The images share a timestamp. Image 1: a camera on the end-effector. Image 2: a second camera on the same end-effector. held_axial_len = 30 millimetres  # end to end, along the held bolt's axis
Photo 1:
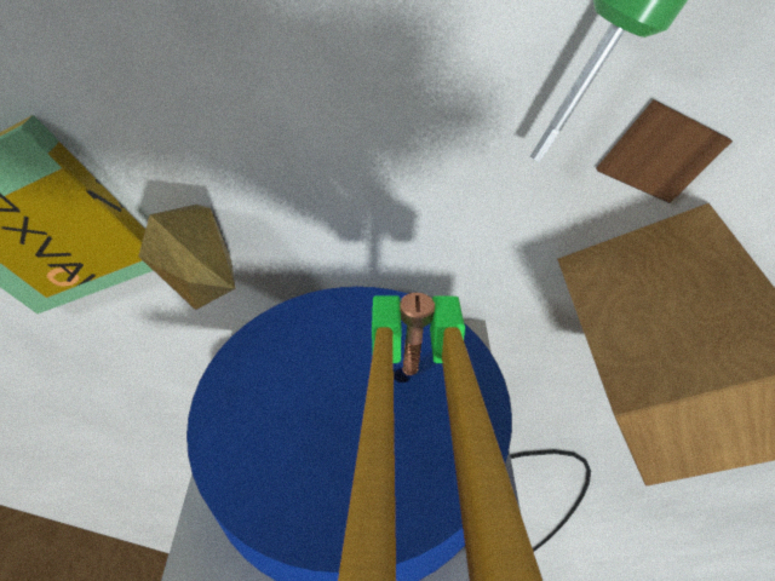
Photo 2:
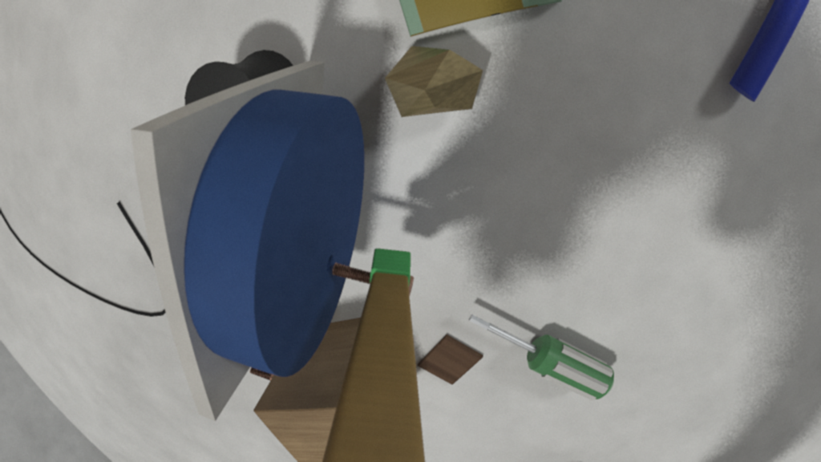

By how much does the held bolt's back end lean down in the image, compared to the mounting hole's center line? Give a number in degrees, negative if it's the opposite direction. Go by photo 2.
2
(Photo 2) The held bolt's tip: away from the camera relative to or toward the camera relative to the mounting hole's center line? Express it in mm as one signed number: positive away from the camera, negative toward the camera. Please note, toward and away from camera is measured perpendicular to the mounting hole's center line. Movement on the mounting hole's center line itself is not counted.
2.1
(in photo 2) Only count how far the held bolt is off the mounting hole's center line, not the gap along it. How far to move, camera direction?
2.1 mm toward the camera.
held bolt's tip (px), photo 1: [410, 369]
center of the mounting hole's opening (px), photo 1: [402, 374]
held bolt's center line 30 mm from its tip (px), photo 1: [417, 304]
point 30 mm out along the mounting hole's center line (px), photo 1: [405, 309]
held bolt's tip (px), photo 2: [334, 268]
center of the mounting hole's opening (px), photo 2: [330, 263]
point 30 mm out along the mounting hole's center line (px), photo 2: [407, 281]
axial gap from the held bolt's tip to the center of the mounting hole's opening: 1.4 mm
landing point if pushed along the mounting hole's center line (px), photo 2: [330, 267]
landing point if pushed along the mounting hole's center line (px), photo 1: [410, 371]
